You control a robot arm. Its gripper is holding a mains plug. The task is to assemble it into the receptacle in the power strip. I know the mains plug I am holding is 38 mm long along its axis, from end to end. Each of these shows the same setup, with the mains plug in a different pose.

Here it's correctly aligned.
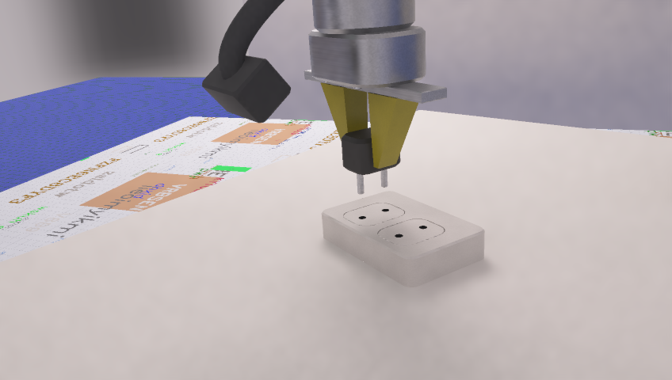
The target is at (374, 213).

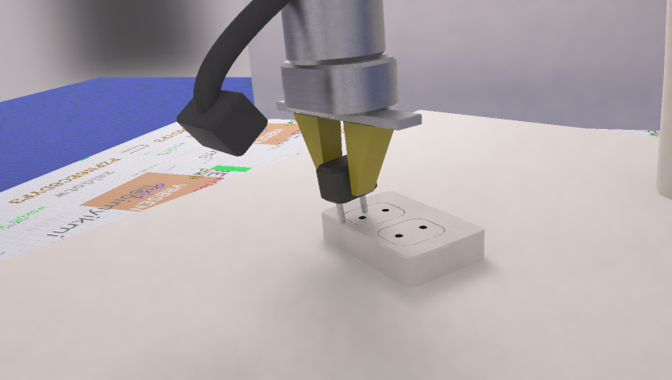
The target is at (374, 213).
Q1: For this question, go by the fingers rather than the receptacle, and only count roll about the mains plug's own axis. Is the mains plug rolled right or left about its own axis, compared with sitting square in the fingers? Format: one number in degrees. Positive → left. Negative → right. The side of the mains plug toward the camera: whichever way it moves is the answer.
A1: 0
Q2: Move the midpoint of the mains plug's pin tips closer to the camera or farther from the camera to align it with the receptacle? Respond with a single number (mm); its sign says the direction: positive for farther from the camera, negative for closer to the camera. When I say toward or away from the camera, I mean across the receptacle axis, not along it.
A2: +6.3
